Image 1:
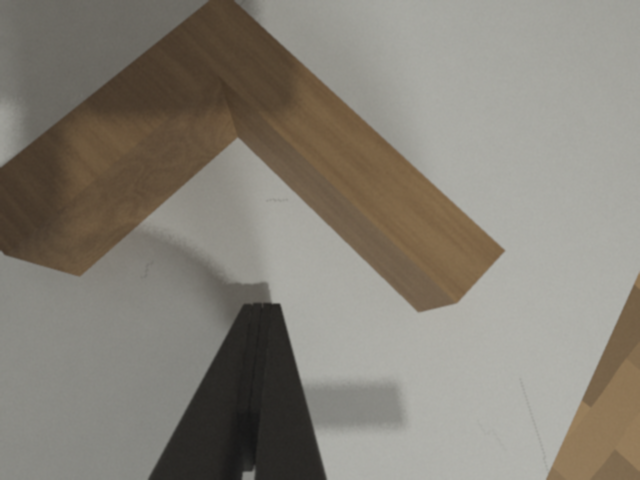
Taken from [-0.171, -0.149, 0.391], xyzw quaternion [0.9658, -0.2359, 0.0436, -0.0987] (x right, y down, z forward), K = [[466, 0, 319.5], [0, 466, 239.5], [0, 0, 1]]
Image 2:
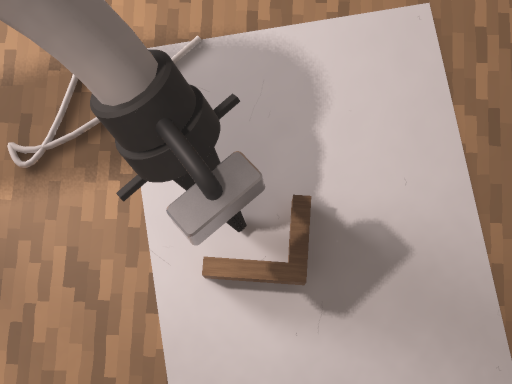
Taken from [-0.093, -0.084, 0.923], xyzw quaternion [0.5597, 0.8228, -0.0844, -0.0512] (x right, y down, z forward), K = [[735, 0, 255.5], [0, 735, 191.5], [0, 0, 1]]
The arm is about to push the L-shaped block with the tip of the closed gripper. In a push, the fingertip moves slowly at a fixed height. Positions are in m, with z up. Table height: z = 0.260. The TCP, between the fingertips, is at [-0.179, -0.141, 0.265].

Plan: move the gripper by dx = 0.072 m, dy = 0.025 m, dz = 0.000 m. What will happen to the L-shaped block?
It slides, and turns counterclockwise by about 40° (seen from above).

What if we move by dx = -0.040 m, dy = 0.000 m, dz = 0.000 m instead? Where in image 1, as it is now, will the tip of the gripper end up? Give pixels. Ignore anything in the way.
[119, 404]

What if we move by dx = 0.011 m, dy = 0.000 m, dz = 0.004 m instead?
[300, 308]
